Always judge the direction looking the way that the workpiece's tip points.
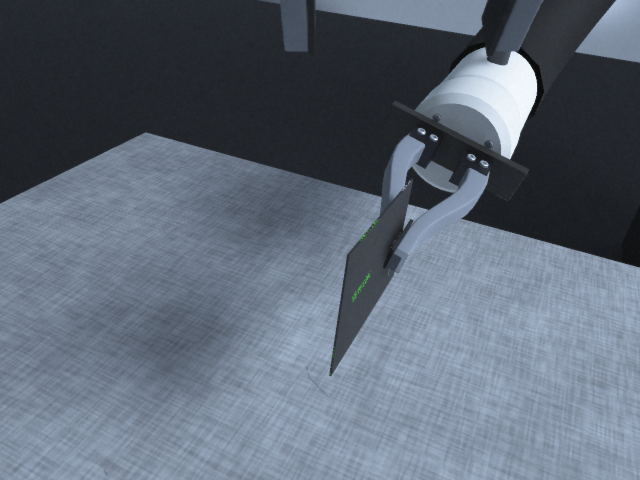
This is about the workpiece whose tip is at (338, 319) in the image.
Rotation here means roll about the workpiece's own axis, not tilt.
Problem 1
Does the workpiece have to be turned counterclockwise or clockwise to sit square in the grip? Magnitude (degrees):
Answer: Counterclockwise, 15 deg
